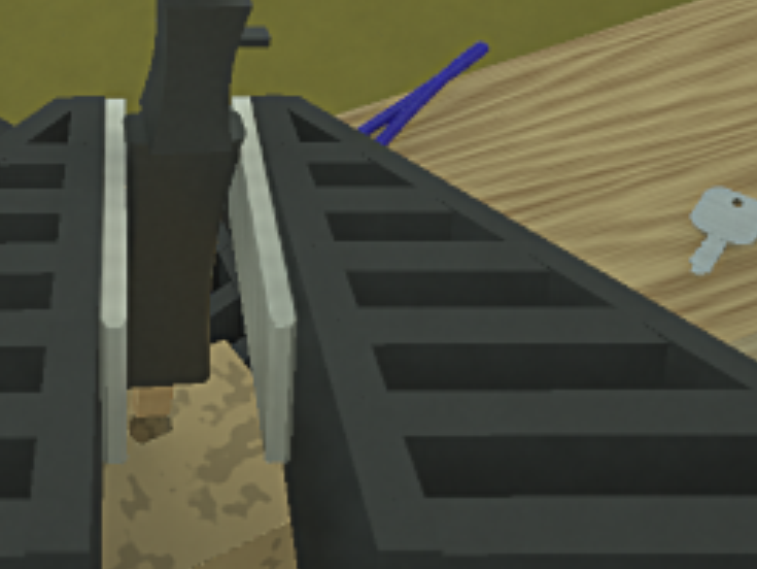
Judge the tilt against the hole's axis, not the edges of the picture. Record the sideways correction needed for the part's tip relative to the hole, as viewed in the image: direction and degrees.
Right, 5°

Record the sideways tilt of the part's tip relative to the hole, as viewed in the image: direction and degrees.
Left, 5°

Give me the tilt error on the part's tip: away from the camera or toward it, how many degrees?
Away from the camera, 9°

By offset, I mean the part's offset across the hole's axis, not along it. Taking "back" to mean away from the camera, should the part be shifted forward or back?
back

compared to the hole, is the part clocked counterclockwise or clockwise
clockwise
